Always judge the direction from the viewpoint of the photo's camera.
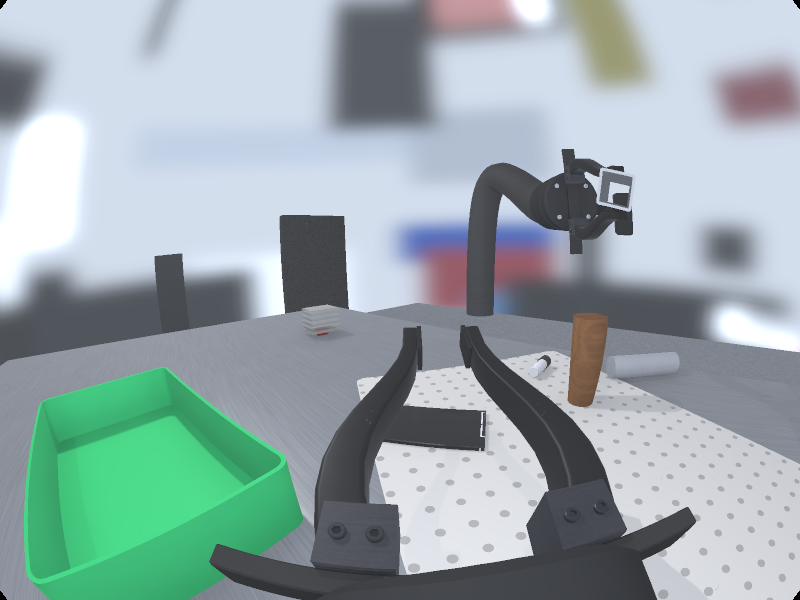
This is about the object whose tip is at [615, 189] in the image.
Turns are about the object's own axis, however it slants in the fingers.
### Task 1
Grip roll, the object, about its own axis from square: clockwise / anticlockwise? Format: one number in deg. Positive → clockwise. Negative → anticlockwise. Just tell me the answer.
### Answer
13
